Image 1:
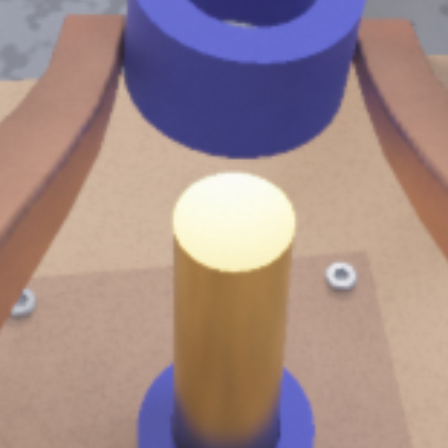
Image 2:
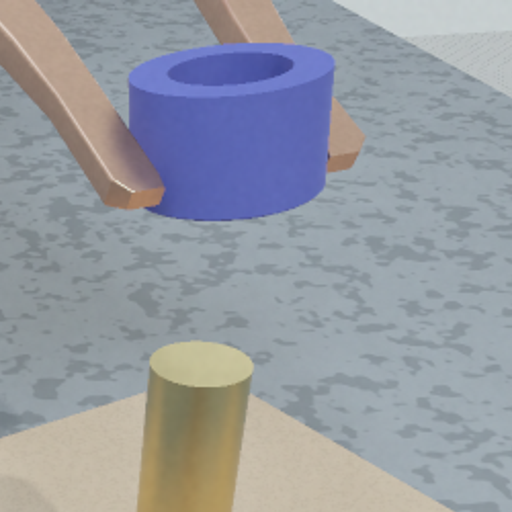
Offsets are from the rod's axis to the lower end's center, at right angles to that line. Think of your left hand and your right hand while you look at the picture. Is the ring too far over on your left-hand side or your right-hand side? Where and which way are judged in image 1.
It's too far over on the left-hand side.

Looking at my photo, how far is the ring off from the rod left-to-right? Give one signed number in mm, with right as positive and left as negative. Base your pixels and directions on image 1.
-1 mm

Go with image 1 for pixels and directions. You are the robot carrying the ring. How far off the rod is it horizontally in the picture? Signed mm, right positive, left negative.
-1 mm

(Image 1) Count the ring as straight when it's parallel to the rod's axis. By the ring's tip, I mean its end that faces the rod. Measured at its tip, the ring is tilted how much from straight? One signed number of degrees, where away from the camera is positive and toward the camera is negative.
+3°

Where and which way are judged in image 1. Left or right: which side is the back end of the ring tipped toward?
Right

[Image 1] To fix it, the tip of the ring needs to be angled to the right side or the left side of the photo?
It needs to be angled to the right side.
